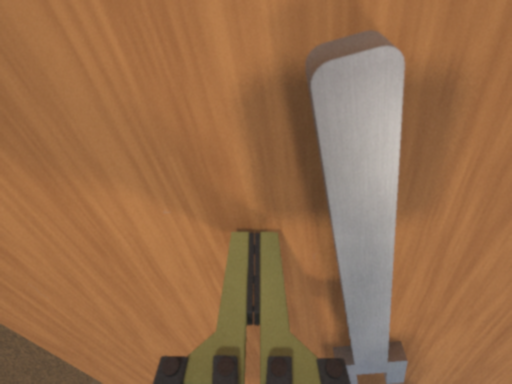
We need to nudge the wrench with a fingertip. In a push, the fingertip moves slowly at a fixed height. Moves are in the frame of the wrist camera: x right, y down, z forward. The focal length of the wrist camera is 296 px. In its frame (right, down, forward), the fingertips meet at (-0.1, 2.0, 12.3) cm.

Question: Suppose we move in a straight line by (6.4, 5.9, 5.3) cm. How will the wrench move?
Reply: It slides along with almost no turn.

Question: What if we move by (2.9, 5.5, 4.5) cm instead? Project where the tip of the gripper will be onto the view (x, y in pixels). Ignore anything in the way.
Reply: (306, 323)

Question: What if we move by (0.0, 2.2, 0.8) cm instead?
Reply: (254, 286)
